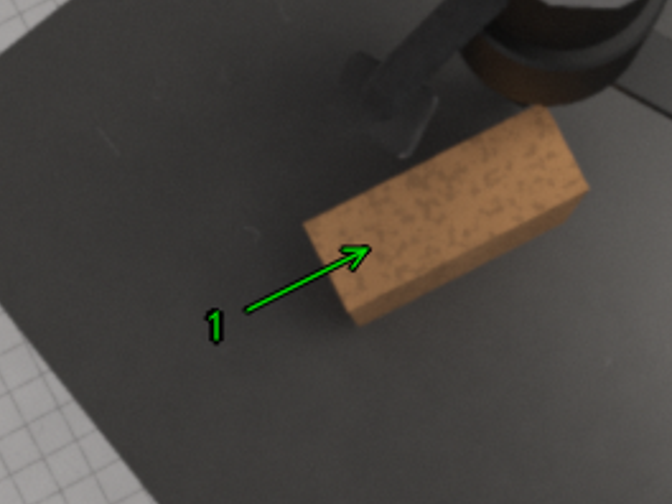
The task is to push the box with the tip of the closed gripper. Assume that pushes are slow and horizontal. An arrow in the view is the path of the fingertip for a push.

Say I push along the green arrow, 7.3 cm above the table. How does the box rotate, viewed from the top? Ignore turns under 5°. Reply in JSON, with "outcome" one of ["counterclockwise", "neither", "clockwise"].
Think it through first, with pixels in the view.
The push goes from (247, 310) to (365, 249).
In the view, it goes mostly right.
The center of mass is at (444, 223). Projected to the push's height, it's at (445, 210).
The push's line passes through the center of mass.
Pushing right, through the center of mass, slides it with almost no turn.
Answer: {"outcome": "neither"}
